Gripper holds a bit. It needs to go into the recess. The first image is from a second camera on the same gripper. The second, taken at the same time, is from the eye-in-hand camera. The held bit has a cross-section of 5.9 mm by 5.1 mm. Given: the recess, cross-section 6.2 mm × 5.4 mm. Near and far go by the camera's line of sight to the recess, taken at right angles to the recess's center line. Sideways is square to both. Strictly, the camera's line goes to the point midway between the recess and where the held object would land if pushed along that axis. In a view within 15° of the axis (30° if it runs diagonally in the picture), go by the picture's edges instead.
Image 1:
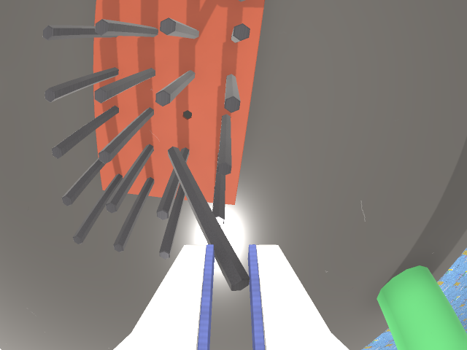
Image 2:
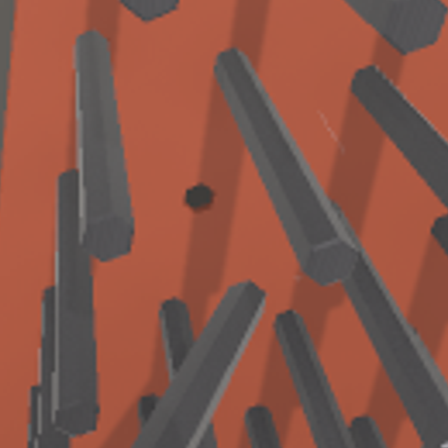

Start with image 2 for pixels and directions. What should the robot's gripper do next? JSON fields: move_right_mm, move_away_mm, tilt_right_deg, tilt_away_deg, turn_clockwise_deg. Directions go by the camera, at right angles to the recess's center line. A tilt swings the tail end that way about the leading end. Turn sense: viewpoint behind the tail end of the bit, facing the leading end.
{"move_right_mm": -2.5, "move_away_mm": 4.9, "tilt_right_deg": 19, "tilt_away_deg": 15, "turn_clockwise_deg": 7}
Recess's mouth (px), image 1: (187, 115)
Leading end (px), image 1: (173, 151)
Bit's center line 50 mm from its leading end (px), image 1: (209, 224)
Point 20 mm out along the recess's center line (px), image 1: (181, 124)
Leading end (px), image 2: (247, 298)
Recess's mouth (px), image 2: (199, 198)
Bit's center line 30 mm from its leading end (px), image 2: (188, 404)
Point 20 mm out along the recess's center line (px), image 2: (214, 251)
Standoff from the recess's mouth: 43.3 mm
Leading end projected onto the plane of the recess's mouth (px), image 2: (205, 170)
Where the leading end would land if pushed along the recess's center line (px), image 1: (186, 123)
